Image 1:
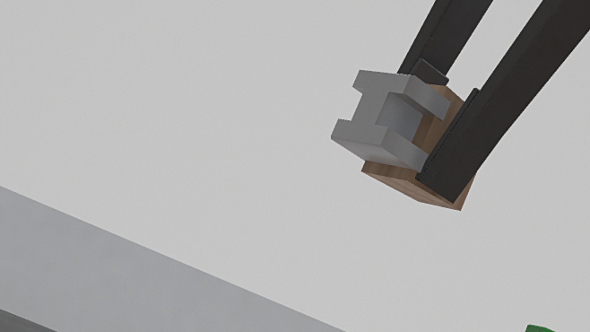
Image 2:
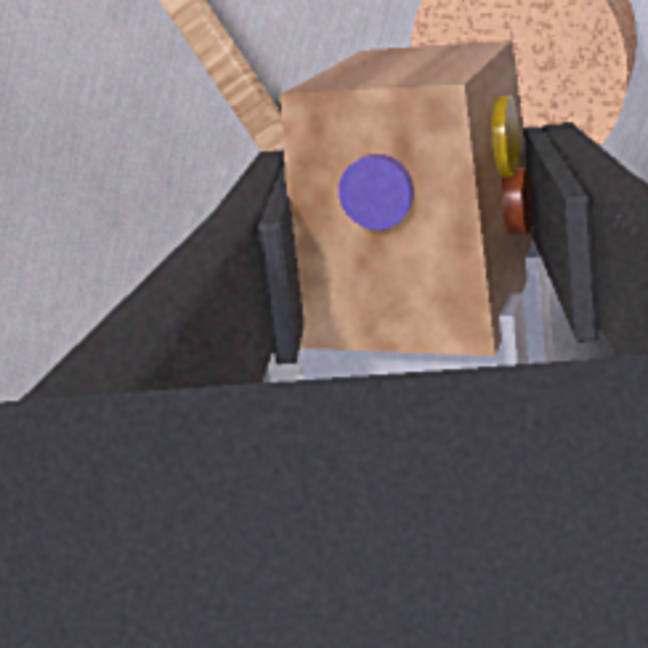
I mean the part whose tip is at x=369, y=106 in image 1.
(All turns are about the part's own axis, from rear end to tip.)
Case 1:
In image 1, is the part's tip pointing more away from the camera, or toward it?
toward

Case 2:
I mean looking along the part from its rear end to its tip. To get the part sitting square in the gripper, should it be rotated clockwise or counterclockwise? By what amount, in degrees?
counterclockwise, 16°

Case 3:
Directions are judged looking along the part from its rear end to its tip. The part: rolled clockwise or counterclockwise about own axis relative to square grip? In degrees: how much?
clockwise, 16°

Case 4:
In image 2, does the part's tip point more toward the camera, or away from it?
away

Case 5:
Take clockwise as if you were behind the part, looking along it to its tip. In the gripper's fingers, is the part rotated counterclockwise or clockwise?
clockwise

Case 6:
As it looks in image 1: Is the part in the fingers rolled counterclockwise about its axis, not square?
yes
